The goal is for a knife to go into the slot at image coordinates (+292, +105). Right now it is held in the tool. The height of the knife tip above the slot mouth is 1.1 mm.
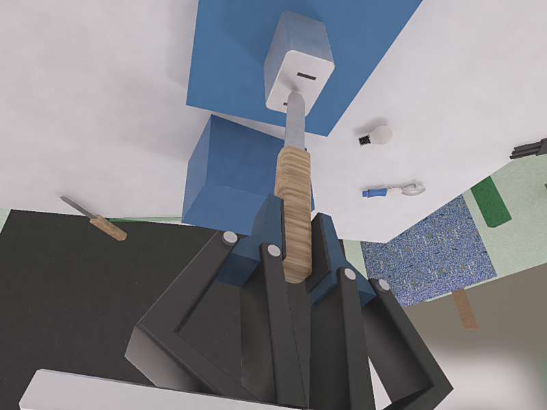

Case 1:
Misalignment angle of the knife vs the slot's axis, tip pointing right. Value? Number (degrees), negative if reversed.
5.3
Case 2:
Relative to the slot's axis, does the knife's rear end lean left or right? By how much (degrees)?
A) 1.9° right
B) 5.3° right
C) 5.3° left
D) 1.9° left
C
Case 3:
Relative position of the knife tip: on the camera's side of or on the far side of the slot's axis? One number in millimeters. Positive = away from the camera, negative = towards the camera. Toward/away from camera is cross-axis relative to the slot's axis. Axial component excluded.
-11
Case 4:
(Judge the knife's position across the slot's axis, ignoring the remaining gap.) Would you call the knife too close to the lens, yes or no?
Yes
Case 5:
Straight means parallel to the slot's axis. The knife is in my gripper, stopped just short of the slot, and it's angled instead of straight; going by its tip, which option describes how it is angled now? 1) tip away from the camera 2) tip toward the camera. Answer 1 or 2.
1
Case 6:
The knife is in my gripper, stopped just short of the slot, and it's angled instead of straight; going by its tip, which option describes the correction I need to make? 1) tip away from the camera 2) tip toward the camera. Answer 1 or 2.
2
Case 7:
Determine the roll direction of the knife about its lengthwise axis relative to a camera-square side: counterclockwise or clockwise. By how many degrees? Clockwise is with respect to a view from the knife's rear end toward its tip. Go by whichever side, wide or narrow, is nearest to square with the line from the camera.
Clockwise, 22.1°
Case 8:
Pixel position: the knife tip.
(296, 93)
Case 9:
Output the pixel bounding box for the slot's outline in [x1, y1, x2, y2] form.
[282, 102, 301, 109]
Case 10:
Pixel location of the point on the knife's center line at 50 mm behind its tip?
(294, 139)
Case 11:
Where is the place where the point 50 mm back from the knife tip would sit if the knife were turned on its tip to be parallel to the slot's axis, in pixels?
(304, 149)
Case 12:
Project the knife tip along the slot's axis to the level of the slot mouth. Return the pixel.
(296, 92)
